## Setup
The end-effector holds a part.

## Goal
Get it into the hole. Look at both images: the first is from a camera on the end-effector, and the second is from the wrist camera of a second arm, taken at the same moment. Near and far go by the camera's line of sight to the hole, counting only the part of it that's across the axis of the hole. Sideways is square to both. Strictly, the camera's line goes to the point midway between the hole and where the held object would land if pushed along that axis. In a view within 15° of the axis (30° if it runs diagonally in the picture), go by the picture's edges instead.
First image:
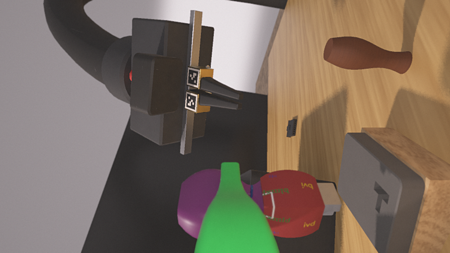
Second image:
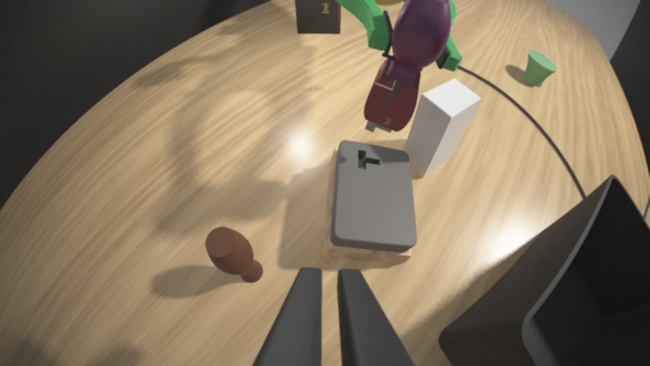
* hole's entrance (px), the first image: (379, 199)
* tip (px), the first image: (334, 202)
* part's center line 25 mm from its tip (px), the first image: (285, 202)
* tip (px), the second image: (379, 126)
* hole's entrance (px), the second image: (369, 160)
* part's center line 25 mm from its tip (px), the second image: (394, 92)
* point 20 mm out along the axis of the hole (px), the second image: (379, 139)
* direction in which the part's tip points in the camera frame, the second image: [-0.15, 0.52, 0.84]
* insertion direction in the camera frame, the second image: [-0.15, 0.52, 0.84]
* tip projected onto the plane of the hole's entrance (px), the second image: (366, 153)
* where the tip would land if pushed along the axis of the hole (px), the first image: (384, 202)
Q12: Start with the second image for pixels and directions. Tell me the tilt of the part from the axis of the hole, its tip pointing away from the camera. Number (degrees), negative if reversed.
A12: 0
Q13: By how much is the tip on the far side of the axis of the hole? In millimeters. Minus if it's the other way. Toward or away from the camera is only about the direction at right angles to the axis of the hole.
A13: 4.2
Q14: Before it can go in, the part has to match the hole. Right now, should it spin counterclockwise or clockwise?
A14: counterclockwise
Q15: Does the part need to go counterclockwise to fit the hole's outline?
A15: Yes
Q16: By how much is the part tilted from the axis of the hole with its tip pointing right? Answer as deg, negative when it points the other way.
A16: 0
